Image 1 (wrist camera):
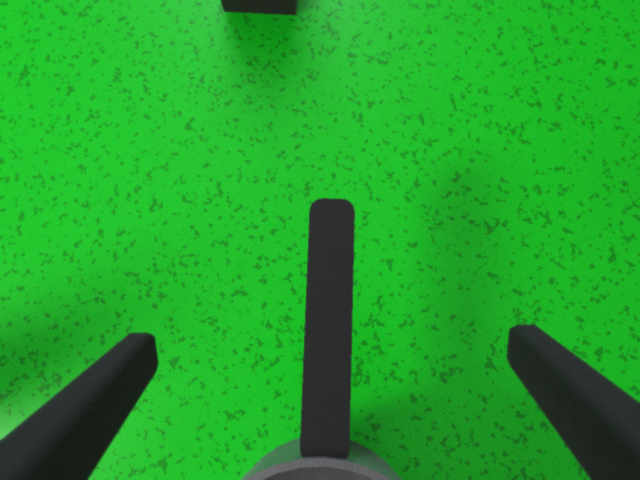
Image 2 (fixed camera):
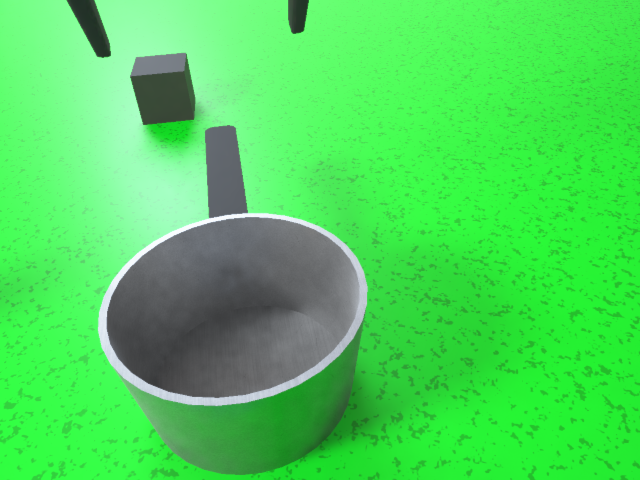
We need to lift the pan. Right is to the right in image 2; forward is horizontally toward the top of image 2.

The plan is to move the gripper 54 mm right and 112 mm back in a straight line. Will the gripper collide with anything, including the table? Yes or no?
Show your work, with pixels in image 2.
Path of the gripper's tip: [202, 38] to [296, 134]
Height above the table: 145 mm to 145 mm
Nothing is in the way.
Answer: No
